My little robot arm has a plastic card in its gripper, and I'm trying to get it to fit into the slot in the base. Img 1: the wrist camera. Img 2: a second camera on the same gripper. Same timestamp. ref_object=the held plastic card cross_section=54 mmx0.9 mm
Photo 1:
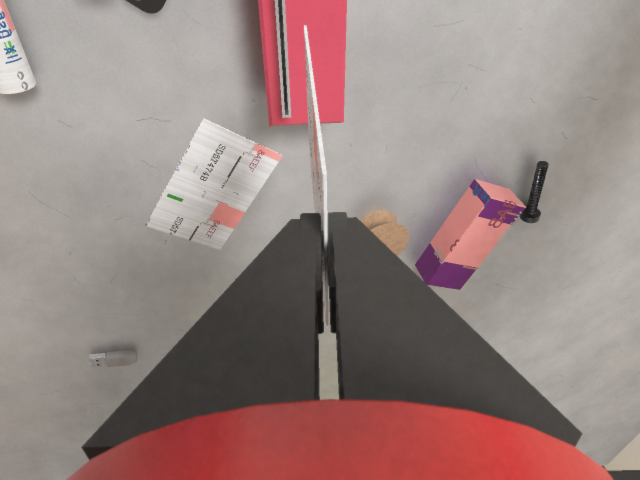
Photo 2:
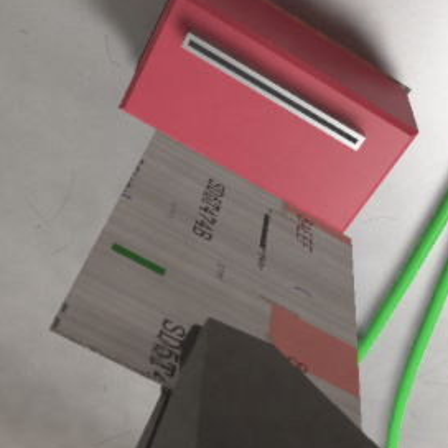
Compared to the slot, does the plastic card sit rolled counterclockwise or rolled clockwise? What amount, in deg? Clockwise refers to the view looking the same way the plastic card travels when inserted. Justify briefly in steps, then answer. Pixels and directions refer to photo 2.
Across its leading end, its midline runs from (160,133) to (345,237)
Matched to the slot, that would run from (161,132) to (344,238)
So it's rolled about 1° counterclockwise
Answer: counterclockwise, 1°
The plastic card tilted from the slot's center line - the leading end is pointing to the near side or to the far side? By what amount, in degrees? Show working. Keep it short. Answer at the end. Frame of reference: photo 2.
Leading end at (255,186)
50 mm back along its center line: (235,290)
If it were straight, that would be at (242,298)
The difference has a component of 7.6 px to the near side
At about 4.48 px/mm, that's 7.6 / 4.48 = 1.7 mm
Its rear end leans asin(1.7 / 50) = 2° that way, so its leading end points to the far side
Answer: far side, 2°
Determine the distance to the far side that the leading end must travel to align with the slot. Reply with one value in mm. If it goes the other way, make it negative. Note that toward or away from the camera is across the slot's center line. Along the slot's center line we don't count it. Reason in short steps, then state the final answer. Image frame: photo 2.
Photo 2: leading end at (255,186), slot at (275,93)
Photo 1: leading end at (308,98), slot at (283,59)
Let g be the gap along the axis, d the offset away from photo 2's camera, and s the offset to the right in photo 2
s ≈ -2.6 mm
In photo 2 it looks 21.3 mm out along the axis: 0.31 g + 0.95 d + 0.02 s = 21.3
In photo 1 it looks 14.6 mm out along the axis: 0.35 g - 0.39 d - 0.85 s = 14.6
Solving: g = 44.3 mm, d = 8.0 mm
Answer: -8.0
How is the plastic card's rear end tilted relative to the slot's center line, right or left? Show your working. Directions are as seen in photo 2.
Leading end at (255,186)
50 mm back along its center line: (235,290)
If it were straight, that would be at (242,298)
The difference has a component of 7.9 px left
At about 5.29 px/mm, that's 7.9 / 5.29 = 1.5 mm
Its rear end leans asin(1.5 / 50) = 2° that way, so its leading end points right
Answer: left
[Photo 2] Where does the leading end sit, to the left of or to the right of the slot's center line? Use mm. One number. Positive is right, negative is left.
-2.6
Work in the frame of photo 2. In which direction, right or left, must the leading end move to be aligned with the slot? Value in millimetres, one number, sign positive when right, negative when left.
2.6
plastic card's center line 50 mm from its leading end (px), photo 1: (316,176)
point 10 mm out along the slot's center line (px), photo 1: (284,67)
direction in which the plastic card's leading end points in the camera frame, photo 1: [-0.07, -0.69, 0.72]
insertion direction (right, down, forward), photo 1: [-0.09, -0.66, 0.75]
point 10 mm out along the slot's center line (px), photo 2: (274,105)
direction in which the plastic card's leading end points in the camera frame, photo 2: [0.12, -0.59, 0.80]
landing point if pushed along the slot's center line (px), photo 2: (263,120)
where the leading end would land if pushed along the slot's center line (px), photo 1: (301,56)
